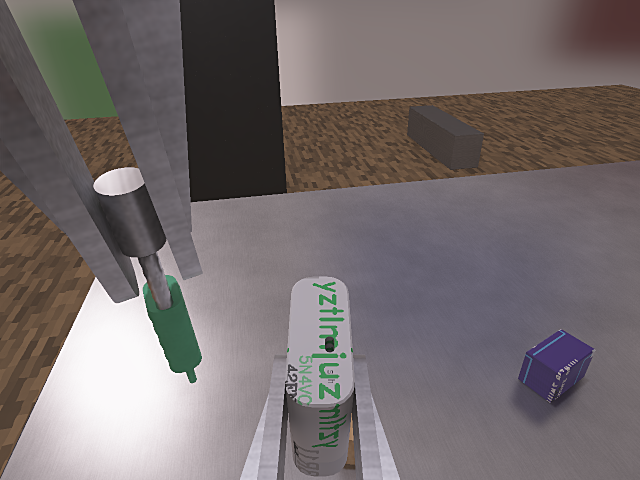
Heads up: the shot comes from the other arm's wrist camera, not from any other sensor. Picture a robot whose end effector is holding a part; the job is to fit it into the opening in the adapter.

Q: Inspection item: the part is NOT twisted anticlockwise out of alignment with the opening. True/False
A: False

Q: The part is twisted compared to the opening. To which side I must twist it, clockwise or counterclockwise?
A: Clockwise

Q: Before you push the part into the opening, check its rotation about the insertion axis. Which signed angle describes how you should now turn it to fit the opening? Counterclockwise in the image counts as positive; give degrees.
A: -25.9°

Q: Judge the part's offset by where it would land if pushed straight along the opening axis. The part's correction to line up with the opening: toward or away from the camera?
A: Away

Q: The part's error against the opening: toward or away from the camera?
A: Toward

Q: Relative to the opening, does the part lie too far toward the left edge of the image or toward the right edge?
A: It lies too far toward the left edge.

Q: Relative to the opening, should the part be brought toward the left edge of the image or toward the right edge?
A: It should be brought toward the right edge.
